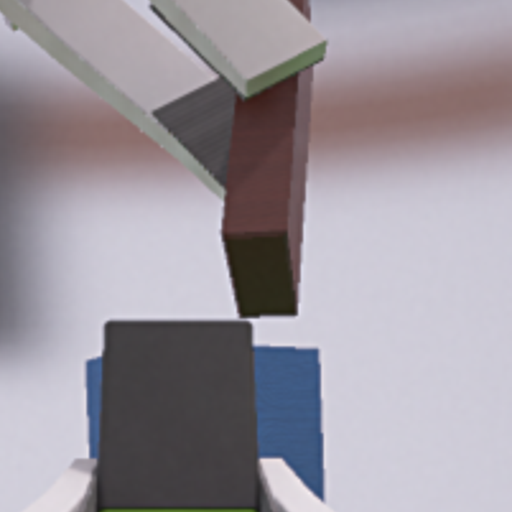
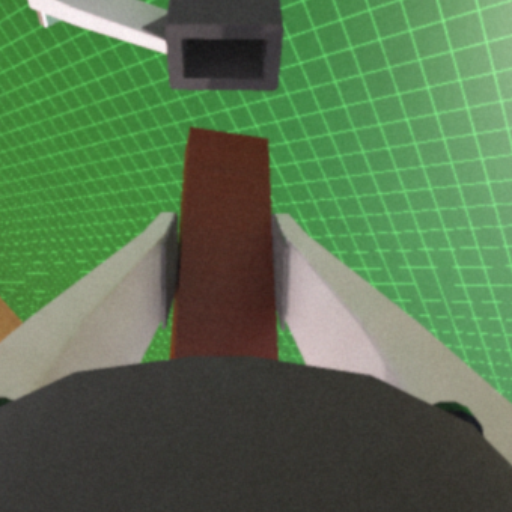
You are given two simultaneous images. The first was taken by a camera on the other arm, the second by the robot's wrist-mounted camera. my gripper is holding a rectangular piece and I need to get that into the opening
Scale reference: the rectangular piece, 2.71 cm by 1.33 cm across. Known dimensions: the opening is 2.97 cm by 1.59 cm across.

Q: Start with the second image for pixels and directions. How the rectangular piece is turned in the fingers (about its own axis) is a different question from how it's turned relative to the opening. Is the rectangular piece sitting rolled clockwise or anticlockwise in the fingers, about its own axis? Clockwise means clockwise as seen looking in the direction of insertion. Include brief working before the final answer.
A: Across its leading end, its midline runs from [189, 138] to [261, 149]
Square in the fingers, that would run from [189, 143] to [262, 144]
So it's rolled about 11° clockwise
Answer: Clockwise

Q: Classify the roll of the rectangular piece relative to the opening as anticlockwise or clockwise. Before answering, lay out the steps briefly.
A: Across its leading end, its midline runs from [189, 138] to [261, 149]
Matched to the opening, that would run from [189, 143] to [262, 144]
So it's rolled about 11° clockwise
Answer: Clockwise

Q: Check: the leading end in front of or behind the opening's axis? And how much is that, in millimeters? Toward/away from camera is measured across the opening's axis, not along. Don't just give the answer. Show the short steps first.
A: The second image: leading end at [225, 144], opening at [224, 59]
The first image: leading end at [261, 279], opening at [178, 380]
Let g be the gap along the axis, d the offset away from the second image's camera, and s the offset to the right in the second image
s ≈ 1.1 mm
In the second image it looks 28.3 mm out along the axis: 0.53 g + 0.85 d = 28.3
In the first image it looks 21.0 mm out along the axis: 0.84 g - 0.55 s = 21.0
Solving: g = 25.7 mm, d = 17.3 mm
Answer: Behind, 17.3 mm

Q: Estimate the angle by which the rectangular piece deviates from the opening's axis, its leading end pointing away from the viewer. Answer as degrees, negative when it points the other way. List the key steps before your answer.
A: If it were straight, the rectangular piece would be seen about 40° from end-on
It's seen about 47° from end-on
Its tail end leans 47 - 40 = 7° away from the viewer, so its leading end points toward the viewer
Answer: -7
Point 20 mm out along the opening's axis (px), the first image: [178, 298]
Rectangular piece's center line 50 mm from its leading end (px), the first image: [275, 108]
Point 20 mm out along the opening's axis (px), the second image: [223, 92]
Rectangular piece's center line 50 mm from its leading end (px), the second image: [224, 267]
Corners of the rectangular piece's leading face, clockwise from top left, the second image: [192, 126], [265, 138], [257, 160], [187, 150]
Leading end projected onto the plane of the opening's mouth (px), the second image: [226, 99]
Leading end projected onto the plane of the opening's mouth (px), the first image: [265, 383]
